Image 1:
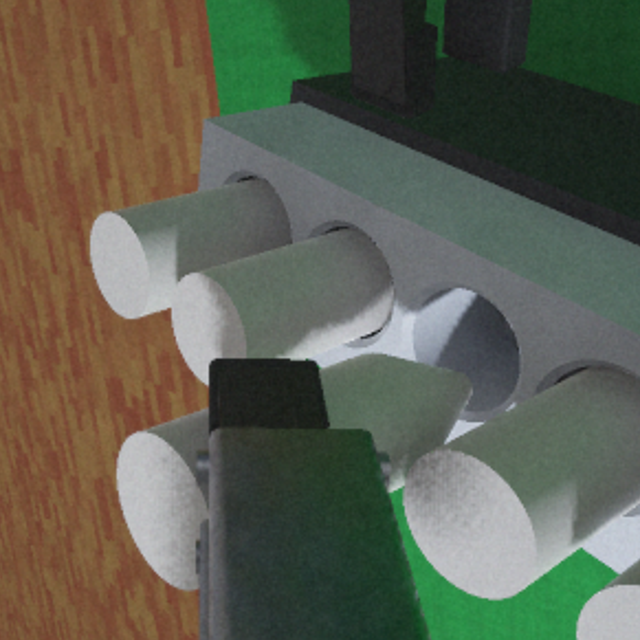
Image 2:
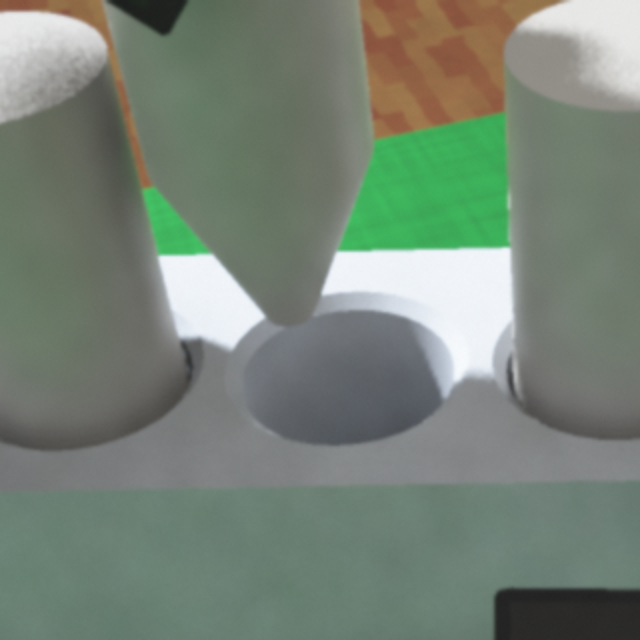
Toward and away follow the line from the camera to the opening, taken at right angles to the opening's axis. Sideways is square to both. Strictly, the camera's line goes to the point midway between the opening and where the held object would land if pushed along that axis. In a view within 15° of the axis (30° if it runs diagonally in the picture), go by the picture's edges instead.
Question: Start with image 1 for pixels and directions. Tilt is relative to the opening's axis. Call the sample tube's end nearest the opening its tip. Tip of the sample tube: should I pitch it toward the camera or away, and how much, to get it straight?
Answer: Toward, 2°

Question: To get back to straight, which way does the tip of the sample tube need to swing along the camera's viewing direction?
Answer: Toward the camera

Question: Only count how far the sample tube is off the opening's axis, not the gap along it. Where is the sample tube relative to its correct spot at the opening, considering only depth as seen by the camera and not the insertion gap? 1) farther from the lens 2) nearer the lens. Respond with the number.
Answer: 2

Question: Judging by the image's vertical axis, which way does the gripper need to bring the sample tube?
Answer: Up

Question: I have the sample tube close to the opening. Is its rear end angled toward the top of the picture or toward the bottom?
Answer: Top

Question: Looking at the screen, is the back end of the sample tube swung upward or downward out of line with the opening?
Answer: upward
